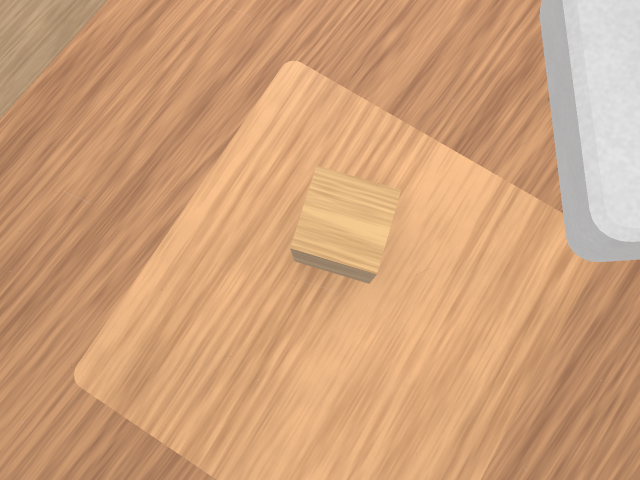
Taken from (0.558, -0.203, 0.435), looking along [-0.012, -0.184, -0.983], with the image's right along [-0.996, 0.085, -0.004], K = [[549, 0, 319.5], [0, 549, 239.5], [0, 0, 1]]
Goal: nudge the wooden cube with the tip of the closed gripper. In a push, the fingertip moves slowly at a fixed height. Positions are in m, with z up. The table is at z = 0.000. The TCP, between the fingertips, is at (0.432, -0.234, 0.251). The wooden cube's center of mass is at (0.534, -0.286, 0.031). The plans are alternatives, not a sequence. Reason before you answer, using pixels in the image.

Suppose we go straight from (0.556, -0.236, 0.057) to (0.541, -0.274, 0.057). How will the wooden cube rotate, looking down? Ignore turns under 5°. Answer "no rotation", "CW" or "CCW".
Center of mass: (344, 227)
Path: (321, 294) to (338, 237)
Looking along the push, its line passes 0.002 m left of the center of mass.
That leaves almost no lever to turn it.
Answer: no rotation

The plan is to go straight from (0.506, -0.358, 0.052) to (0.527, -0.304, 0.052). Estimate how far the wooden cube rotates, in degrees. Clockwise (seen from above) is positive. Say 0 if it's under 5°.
Center of mass: (344, 227)
Path: (374, 123) to (353, 196)
The line of the push goes through the center of mass.
That leaves almost no lever to turn it.
Answer: 0

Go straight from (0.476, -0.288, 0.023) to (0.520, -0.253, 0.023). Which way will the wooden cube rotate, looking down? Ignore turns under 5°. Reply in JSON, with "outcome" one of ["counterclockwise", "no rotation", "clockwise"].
Center of mass: (344, 227)
Path: (419, 220) to (367, 271)
Looking along the push, its line passes 0.035 m left of the center of mass.
Pushing on the left turns it clockwise.
Answer: {"outcome": "clockwise"}

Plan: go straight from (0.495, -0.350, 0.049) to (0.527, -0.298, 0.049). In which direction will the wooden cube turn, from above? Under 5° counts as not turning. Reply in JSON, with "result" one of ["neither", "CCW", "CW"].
Center of mass: (344, 227)
Path: (389, 134) to (354, 205)
The line of the push goes through the center of mass.
That leaves almost no lever to turn it.
Answer: {"result": "neither"}
